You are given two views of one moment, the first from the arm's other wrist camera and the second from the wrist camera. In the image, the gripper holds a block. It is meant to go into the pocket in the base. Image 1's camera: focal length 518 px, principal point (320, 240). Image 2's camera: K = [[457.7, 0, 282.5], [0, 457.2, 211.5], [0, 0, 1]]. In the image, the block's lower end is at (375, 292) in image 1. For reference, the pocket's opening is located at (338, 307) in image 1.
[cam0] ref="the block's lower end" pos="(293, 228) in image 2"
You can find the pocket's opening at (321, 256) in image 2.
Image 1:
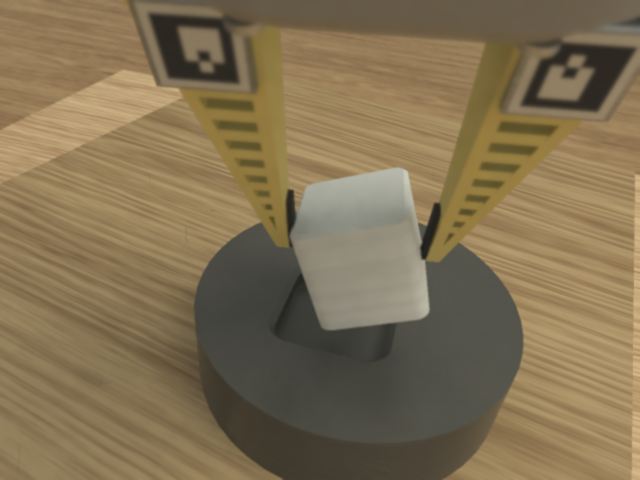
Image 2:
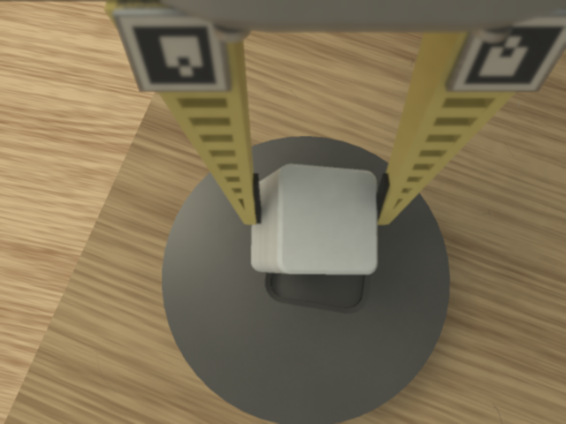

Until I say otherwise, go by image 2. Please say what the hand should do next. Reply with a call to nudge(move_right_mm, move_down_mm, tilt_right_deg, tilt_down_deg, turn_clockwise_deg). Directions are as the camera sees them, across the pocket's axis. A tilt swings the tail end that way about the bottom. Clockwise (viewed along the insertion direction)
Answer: nudge(10.1, 8.4, -20, -4, 9)

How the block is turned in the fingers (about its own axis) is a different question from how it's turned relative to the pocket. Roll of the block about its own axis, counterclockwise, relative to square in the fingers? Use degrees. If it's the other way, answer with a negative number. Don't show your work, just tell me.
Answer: -1
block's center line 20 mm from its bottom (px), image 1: (360, 235)
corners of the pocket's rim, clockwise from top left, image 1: (302, 263), (398, 285), (381, 360), (269, 331)
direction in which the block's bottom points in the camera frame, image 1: [0.26, 0.83, 0.50]
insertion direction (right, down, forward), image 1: [-0.08, 0.80, 0.60]
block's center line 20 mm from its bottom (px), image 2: (315, 223)
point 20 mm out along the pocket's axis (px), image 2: (324, 251)
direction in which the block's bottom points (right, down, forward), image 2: [-0.31, 0.11, 0.95]
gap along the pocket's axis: 1.60 cm
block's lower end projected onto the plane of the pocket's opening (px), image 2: (294, 234)
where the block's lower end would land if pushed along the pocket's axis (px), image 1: (368, 330)

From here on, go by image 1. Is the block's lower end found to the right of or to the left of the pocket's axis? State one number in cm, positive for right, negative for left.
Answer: 1.06

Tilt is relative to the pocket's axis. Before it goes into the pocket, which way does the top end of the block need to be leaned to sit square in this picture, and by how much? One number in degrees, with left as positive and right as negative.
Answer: -20°
